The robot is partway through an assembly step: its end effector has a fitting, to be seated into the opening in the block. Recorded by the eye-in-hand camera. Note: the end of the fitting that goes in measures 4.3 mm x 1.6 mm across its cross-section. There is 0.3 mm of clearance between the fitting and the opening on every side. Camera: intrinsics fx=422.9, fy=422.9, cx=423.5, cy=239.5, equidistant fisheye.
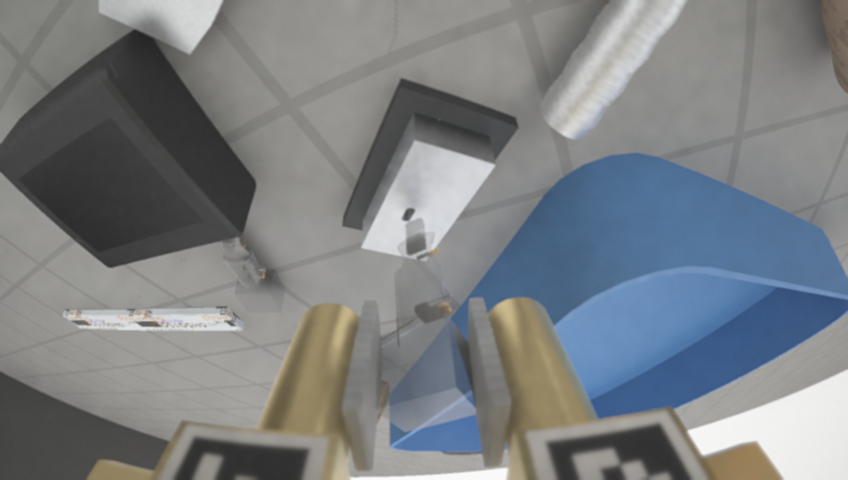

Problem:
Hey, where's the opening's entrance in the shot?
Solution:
(408, 214)

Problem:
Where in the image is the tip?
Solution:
(414, 222)

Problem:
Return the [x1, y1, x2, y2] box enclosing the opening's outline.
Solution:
[401, 207, 415, 221]

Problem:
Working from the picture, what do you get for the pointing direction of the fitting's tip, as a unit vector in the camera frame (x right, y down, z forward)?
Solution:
[-0.06, -0.65, 0.76]

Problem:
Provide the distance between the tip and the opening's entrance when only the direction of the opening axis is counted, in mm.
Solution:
3 mm

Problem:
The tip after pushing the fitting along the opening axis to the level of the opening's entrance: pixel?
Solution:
(414, 213)

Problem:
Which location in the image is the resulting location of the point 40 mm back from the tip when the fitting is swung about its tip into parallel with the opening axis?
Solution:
(417, 402)

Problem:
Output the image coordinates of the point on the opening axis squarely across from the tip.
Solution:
(408, 223)

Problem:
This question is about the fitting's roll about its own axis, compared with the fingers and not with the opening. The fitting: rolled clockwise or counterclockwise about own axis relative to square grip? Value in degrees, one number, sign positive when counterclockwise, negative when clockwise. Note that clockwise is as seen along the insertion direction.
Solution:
+25

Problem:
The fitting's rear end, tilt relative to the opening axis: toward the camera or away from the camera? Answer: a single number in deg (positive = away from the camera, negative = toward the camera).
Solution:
-13

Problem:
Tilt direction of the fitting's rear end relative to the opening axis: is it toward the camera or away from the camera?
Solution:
Toward

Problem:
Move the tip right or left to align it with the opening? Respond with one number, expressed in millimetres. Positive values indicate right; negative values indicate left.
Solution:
-1

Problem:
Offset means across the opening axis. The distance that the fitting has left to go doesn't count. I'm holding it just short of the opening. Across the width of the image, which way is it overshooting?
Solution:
To the right.

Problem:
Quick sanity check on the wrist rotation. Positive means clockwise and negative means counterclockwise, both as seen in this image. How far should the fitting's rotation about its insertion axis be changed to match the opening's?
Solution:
-43°

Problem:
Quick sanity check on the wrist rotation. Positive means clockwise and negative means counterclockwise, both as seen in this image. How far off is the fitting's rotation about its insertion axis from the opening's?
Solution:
43°

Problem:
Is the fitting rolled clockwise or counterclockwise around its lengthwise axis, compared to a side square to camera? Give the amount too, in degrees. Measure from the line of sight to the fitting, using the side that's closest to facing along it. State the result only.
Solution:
Counterclockwise, 23°

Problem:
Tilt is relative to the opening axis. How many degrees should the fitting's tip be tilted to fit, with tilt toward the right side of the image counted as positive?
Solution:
2°

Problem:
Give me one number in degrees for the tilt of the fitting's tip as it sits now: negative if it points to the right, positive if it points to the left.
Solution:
+2°
